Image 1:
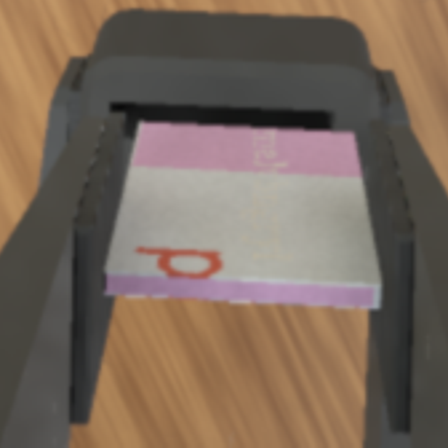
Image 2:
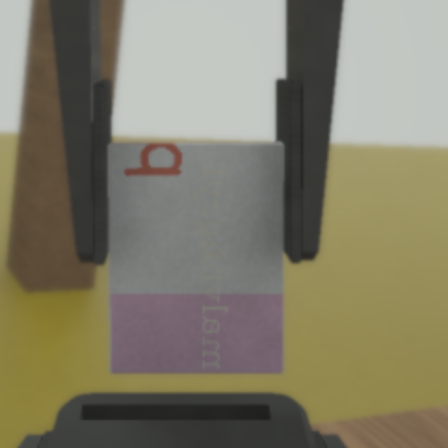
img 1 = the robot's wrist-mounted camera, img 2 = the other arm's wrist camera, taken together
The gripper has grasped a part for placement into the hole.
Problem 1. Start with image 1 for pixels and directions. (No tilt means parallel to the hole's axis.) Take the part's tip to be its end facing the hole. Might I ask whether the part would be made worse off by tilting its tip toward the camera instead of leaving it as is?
No
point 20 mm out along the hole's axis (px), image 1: (215, 218)
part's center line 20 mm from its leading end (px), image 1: (244, 223)
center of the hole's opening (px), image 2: (175, 412)
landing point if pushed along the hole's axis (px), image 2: (196, 407)
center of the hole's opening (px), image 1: (221, 124)
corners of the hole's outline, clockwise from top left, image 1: (109, 101), (334, 111), (332, 147), (108, 137)
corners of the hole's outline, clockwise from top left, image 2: (82, 404), (268, 404), (272, 420), (78, 420)
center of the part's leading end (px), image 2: (196, 371)
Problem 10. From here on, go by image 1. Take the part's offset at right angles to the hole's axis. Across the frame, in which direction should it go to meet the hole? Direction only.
left
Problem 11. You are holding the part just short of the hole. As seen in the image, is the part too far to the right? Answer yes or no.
Yes
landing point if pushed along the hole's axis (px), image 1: (246, 114)
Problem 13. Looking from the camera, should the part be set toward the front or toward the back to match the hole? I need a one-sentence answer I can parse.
It should be set toward the back.
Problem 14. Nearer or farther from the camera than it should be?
nearer
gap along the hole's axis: 5.3 mm
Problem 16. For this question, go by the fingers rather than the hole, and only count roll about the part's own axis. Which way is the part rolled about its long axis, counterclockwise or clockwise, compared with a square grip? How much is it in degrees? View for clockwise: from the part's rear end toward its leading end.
1° clockwise
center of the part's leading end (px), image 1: (246, 136)
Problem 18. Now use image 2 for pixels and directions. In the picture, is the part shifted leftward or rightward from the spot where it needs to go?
It's shifted rightward.
